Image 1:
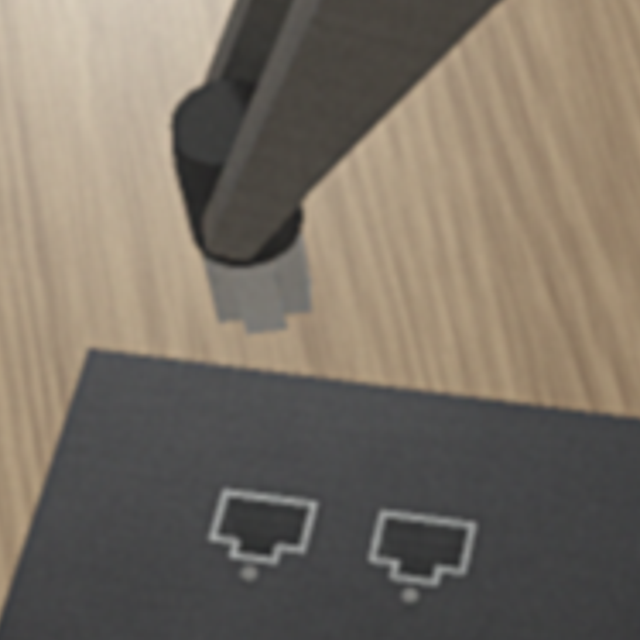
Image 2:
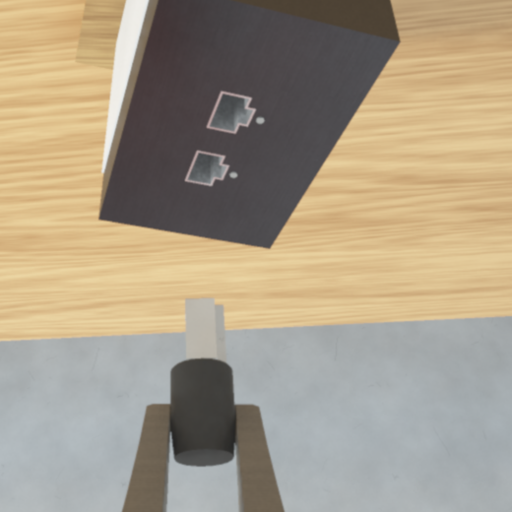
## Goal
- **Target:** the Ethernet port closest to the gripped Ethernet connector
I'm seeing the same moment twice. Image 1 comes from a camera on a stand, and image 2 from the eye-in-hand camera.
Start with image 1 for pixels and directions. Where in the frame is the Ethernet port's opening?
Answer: [263, 521]
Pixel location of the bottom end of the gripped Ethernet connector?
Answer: [264, 296]
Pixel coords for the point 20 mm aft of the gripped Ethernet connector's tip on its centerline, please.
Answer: [241, 197]
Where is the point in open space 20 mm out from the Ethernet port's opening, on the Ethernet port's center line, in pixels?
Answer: [249, 436]
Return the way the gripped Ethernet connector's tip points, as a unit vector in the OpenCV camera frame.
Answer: [0.06, 0.62, 0.78]
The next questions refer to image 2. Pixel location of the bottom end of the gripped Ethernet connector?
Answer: [199, 309]
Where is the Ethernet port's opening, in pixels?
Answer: [204, 168]
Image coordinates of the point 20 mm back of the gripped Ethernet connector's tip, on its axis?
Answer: [202, 391]
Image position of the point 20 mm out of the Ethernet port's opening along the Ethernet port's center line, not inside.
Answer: [204, 226]
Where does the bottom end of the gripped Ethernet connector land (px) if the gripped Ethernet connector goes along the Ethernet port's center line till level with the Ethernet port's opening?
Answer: [200, 157]
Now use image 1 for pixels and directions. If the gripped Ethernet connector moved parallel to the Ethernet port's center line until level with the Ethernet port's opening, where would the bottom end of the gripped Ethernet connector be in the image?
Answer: [296, 511]
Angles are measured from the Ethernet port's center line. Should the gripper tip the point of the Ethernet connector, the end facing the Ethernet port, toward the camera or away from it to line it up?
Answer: Toward the camera
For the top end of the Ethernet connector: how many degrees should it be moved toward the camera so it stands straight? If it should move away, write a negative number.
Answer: -2°
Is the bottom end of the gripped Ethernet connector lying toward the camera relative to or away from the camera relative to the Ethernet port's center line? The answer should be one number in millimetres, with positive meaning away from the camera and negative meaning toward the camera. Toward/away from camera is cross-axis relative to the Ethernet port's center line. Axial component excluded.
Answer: 0.7
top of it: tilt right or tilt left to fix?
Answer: right
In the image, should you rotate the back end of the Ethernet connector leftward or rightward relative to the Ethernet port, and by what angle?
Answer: Rightward, 3°
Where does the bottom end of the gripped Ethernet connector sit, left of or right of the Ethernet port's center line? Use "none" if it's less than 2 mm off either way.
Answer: right
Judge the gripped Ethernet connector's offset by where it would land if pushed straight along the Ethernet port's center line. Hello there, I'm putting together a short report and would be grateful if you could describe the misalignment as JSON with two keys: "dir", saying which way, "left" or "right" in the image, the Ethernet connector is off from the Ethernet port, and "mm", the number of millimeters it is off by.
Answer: {"dir": "right", "mm": 4.6}
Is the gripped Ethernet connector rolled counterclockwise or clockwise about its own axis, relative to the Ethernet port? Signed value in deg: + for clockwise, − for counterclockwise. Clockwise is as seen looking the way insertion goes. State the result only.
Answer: -16
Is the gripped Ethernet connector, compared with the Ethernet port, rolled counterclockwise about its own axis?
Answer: yes
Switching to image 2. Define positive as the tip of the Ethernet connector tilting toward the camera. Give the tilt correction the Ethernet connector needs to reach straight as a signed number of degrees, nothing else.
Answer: -3
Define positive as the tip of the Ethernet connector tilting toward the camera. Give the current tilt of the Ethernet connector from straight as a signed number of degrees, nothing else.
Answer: 3
